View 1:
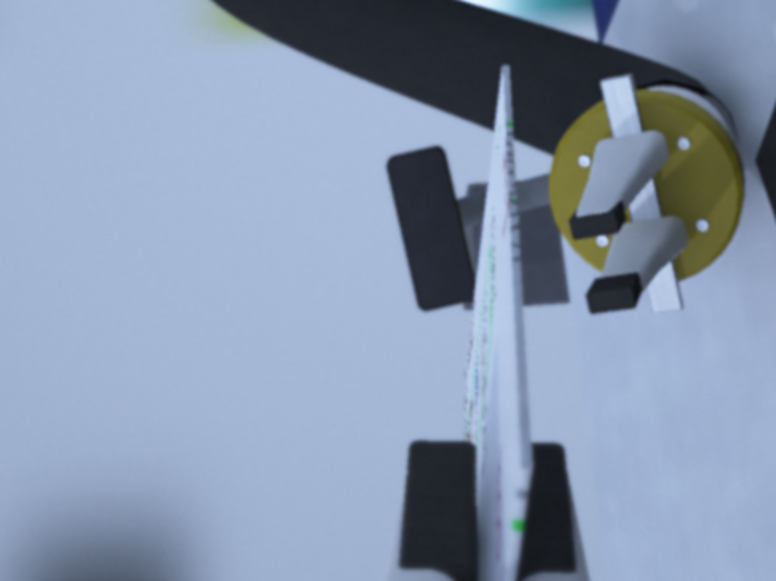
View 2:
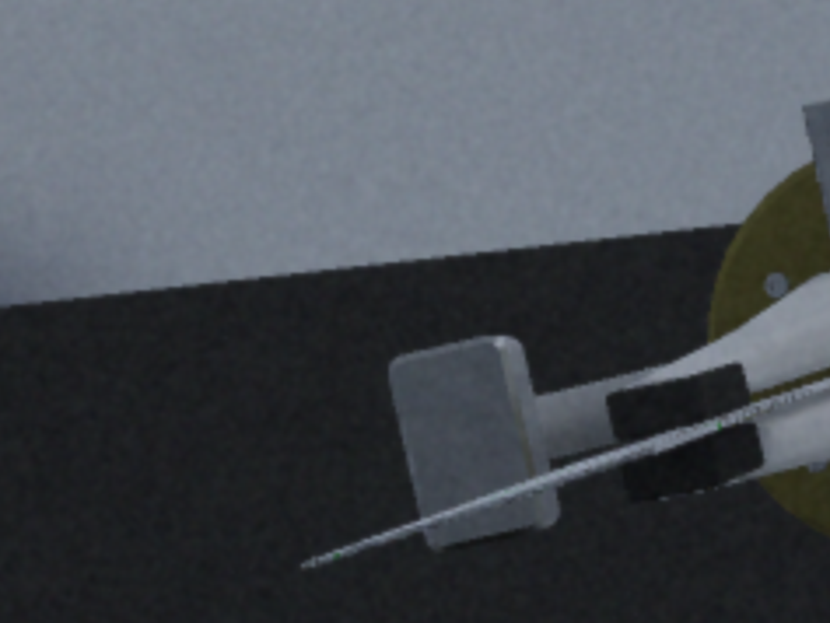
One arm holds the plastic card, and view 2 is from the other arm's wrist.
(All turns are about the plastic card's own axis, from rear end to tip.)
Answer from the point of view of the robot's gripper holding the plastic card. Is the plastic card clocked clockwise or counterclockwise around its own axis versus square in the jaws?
clockwise
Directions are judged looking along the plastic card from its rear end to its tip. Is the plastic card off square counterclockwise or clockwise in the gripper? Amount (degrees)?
clockwise, 6 degrees
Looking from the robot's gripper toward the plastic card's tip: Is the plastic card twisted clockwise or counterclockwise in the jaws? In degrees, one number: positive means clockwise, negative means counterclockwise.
6
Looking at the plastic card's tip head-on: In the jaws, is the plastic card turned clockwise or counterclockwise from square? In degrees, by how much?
counterclockwise, 6 degrees
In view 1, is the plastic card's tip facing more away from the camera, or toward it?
away
